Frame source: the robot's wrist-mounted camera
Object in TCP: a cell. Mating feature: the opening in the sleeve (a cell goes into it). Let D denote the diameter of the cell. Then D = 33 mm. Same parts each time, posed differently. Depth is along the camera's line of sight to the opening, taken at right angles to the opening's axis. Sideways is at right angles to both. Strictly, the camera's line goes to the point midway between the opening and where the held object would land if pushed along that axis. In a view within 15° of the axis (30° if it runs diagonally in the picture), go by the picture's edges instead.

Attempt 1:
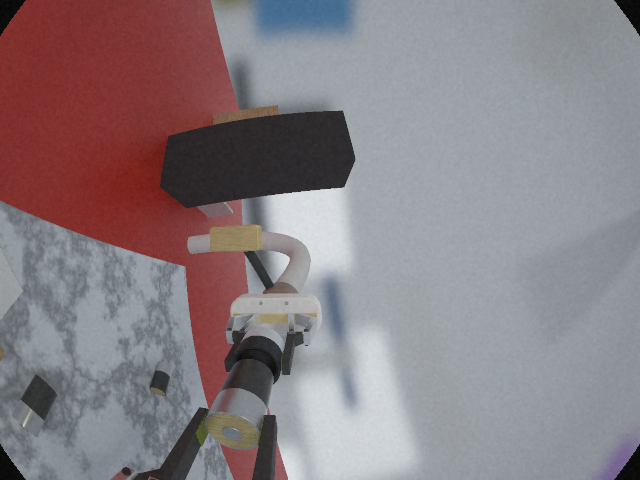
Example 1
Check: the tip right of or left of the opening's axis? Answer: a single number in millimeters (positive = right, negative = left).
0
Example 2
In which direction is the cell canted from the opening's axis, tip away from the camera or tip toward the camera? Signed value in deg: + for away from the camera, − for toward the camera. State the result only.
0
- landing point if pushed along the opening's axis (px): (255, 368)

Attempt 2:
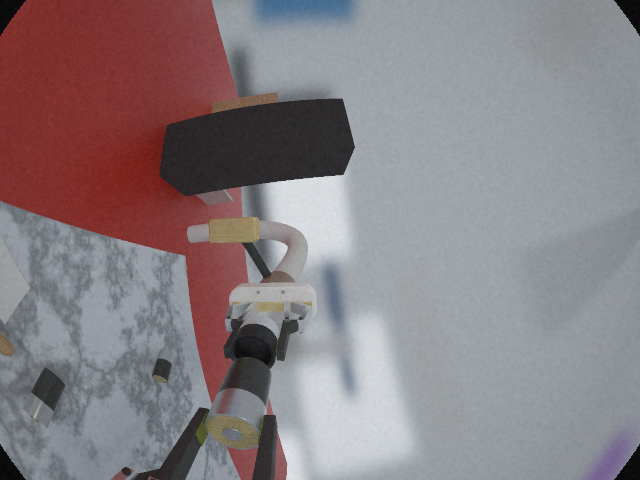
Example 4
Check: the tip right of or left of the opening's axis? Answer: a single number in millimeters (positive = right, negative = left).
4
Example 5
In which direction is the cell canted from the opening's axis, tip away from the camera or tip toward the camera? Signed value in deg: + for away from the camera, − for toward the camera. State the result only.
1
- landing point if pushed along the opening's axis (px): (256, 355)

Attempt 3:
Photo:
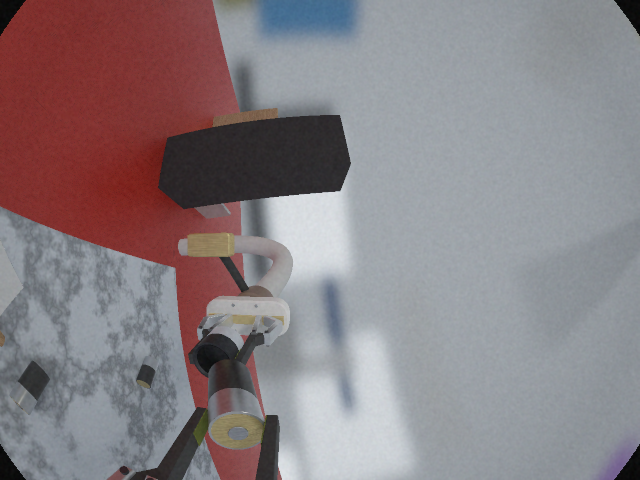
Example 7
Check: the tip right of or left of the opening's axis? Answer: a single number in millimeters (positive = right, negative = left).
19
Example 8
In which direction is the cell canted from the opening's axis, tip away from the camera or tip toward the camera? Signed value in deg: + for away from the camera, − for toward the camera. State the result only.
11
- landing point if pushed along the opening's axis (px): (239, 358)

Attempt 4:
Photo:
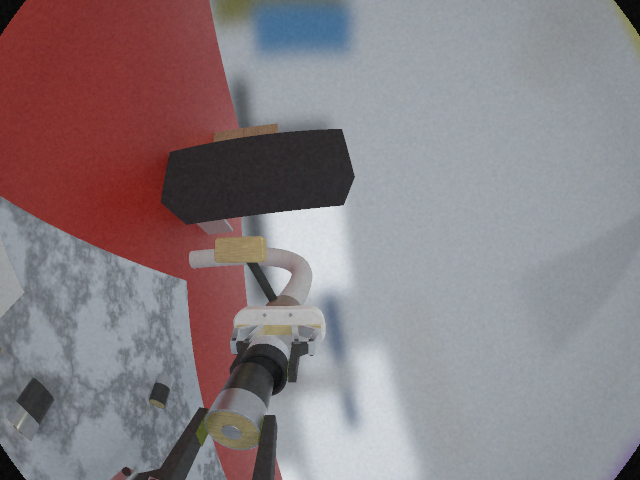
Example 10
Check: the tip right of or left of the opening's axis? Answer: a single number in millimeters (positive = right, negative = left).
-5
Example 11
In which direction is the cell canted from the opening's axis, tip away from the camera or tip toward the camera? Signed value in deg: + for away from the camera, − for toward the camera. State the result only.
0
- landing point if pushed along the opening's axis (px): (254, 375)

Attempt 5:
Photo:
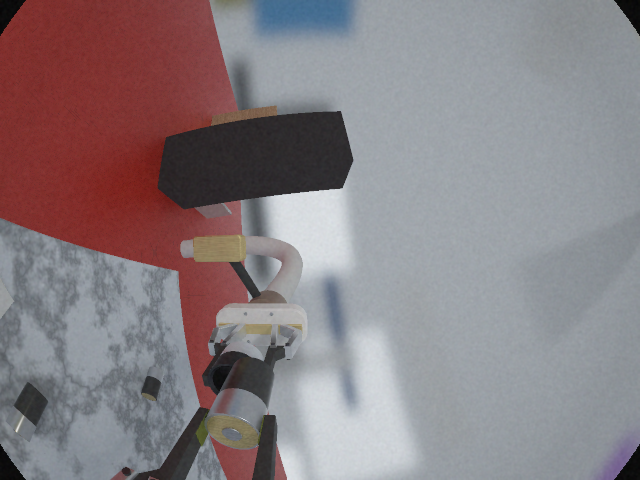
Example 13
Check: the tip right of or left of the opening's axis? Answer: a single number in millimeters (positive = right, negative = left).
12
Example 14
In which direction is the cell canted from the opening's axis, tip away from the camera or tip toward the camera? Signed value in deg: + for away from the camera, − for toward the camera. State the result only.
-3
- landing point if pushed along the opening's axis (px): (253, 373)

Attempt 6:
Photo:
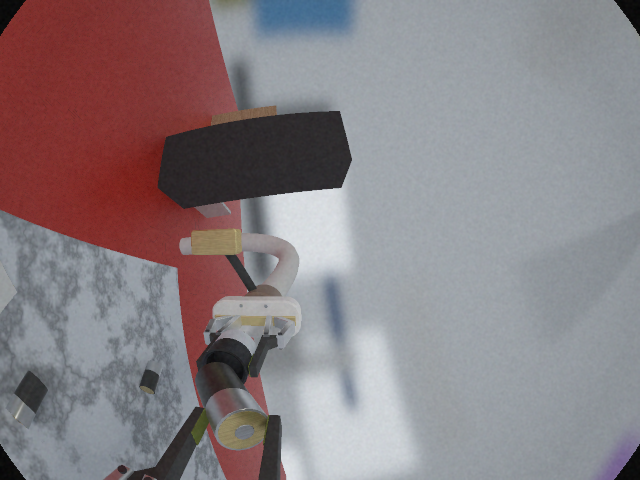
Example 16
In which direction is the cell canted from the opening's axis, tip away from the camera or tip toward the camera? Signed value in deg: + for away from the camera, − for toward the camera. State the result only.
21
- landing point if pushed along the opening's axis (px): (223, 367)

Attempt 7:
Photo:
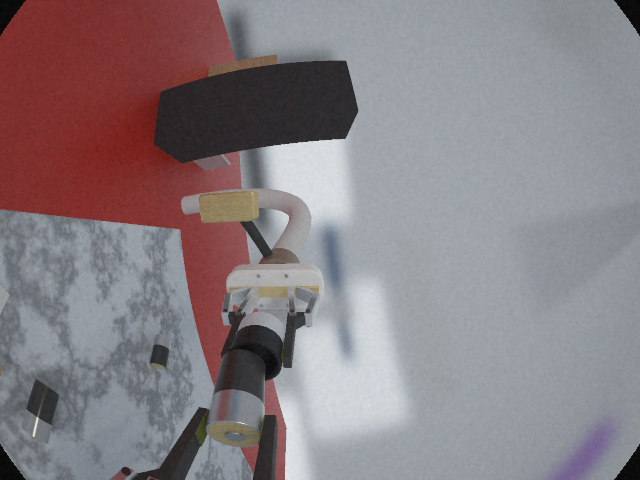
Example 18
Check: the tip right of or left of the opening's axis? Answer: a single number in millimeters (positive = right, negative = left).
-7
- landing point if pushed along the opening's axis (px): (244, 362)

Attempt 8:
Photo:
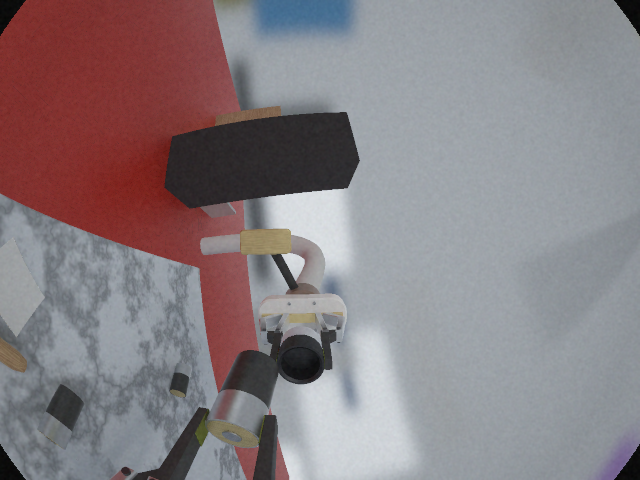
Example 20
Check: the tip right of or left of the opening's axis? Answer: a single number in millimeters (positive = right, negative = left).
-33
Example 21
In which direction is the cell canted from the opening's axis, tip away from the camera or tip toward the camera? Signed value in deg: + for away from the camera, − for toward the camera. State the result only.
-14
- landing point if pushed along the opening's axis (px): (263, 349)
